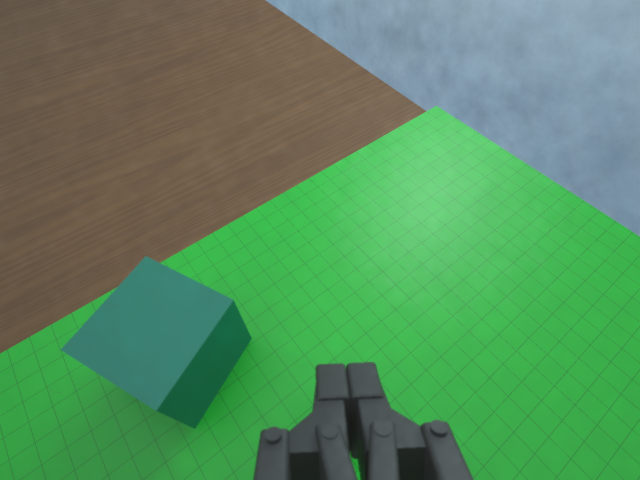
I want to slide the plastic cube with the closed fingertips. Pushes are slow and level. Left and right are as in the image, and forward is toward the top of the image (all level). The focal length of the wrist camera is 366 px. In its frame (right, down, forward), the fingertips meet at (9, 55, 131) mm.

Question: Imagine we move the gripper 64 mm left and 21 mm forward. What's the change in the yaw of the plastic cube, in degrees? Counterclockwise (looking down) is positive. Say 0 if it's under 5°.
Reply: 0

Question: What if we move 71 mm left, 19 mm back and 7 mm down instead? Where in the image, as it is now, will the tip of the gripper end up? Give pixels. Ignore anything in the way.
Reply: (142, 454)

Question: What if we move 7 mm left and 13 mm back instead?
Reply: (325, 434)

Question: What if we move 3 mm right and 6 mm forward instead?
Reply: (353, 376)
